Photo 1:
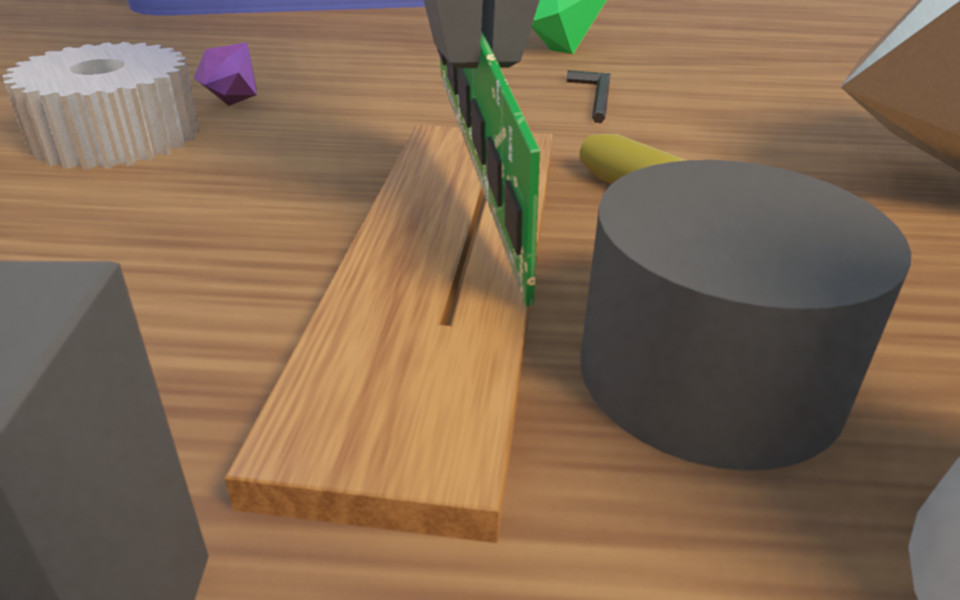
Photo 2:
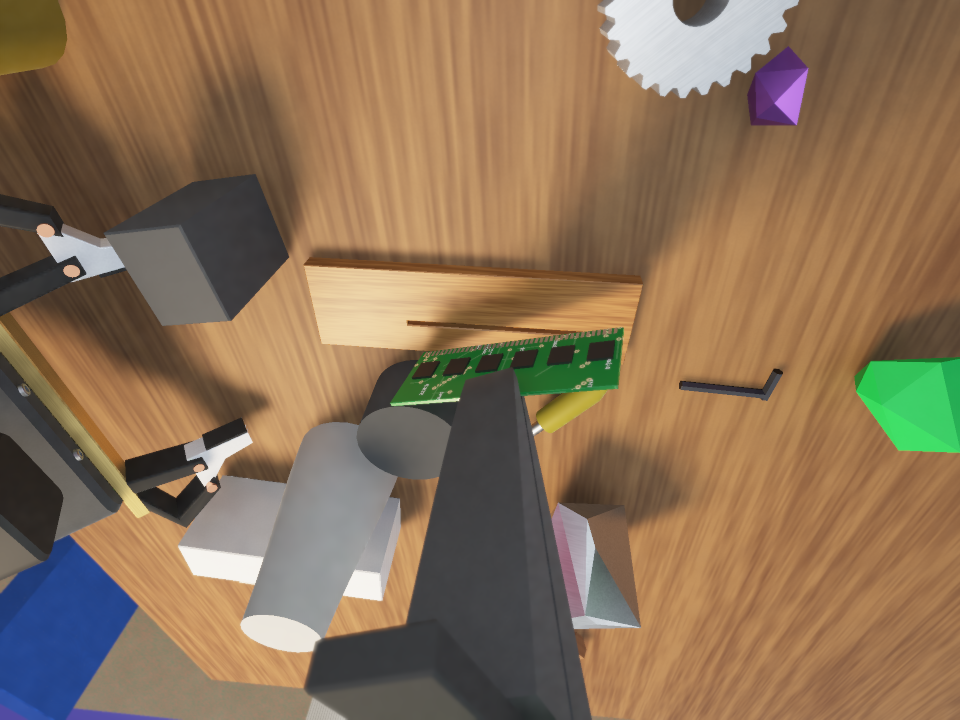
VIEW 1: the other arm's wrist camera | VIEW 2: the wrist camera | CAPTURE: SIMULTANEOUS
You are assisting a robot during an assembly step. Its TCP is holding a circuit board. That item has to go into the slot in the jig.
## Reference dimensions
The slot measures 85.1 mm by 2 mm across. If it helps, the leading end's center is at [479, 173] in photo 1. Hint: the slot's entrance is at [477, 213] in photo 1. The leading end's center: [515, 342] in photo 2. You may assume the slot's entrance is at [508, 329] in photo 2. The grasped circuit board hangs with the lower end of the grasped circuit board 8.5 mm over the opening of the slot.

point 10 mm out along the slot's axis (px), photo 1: [478, 172]
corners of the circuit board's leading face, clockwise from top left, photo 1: [442, 83], [448, 82], [531, 298], [522, 299]
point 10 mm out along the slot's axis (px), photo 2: [507, 343]
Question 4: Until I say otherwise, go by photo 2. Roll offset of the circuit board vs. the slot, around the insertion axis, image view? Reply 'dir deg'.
ccw 20
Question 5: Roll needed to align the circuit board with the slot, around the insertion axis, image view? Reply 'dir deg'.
cw 20
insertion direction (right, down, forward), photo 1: [-0.02, 0.82, 0.57]
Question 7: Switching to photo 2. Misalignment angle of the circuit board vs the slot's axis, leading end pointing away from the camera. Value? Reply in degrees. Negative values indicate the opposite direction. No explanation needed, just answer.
1
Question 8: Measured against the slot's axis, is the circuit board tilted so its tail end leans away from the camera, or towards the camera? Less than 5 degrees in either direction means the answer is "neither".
neither
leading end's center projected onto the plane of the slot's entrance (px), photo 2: [515, 330]
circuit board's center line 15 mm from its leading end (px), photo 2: [505, 364]
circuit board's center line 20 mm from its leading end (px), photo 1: [477, 93]
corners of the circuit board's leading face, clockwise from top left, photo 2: [427, 351], [617, 327], [618, 330], [429, 354]
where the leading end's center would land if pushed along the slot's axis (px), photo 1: [478, 207]
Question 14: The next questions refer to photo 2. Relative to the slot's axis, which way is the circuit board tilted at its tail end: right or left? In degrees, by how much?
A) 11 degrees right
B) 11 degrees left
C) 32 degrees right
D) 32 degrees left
B
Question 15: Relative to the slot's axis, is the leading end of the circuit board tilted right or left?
right
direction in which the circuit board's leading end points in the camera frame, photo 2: [0.29, -0.57, 0.77]
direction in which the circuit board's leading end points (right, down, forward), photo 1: [0.02, 0.70, 0.72]
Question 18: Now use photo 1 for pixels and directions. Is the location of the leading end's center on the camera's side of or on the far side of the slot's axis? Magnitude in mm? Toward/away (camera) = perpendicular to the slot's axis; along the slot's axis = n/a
far side, 2.8 mm
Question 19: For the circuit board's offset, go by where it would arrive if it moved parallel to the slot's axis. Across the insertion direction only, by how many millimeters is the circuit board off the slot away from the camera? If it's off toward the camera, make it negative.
+2.8 mm
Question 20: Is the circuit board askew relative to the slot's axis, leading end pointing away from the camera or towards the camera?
away
